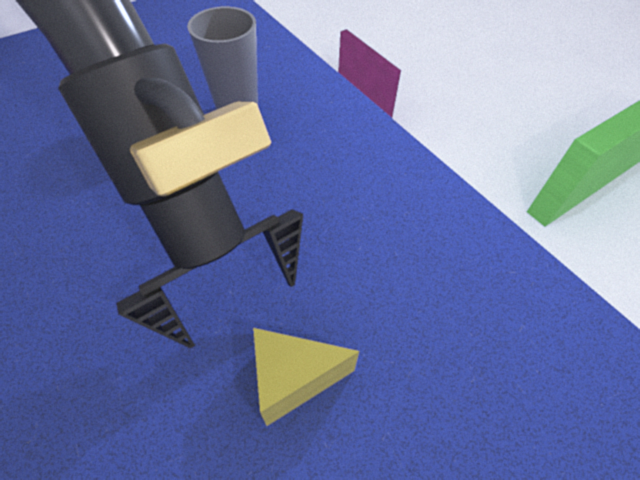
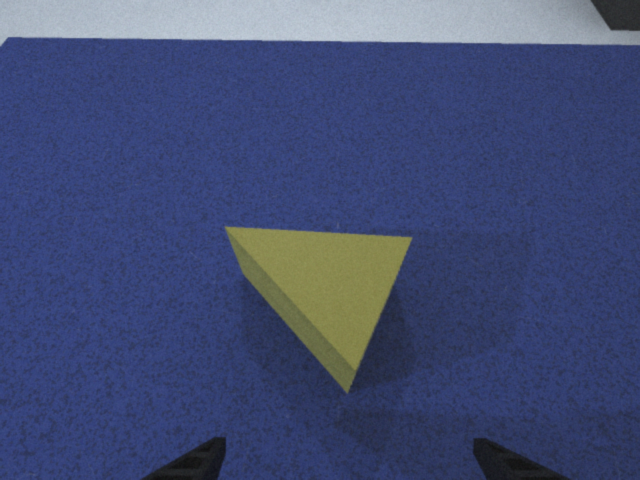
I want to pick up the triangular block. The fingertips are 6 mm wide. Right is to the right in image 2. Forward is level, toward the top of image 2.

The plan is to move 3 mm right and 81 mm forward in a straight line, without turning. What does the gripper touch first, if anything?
The triangular block
